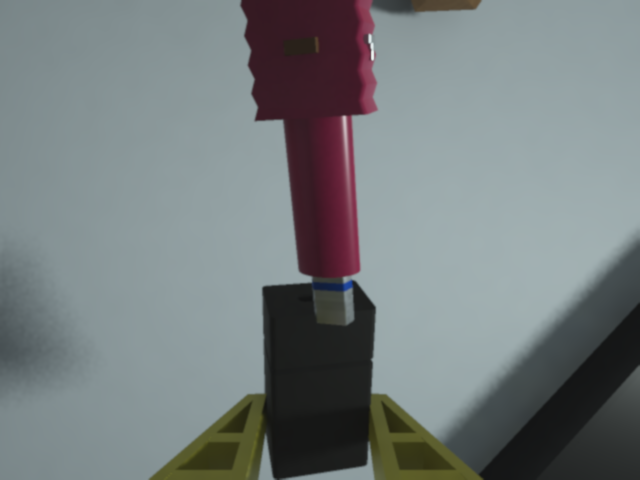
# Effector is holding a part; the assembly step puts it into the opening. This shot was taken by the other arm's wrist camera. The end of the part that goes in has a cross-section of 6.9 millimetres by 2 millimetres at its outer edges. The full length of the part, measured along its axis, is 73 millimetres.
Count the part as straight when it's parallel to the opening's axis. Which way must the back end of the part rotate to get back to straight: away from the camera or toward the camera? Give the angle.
Away from the camera, 2°
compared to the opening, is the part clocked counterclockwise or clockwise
clockwise
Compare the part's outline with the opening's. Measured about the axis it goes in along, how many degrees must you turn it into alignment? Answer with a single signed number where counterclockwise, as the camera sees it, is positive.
+31 degrees
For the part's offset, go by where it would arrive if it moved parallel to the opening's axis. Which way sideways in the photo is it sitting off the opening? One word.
right
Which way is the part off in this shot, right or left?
It's off to the right.
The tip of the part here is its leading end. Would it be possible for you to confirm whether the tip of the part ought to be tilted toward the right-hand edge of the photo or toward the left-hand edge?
It ought to be tilted toward the left-hand edge.
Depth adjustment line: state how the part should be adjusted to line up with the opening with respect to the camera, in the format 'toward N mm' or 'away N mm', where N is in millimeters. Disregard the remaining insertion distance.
away 13 mm
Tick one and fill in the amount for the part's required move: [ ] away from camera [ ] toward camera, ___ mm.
Away from camera, 13 mm
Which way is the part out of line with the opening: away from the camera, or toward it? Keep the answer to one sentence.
It is out of line toward the camera.
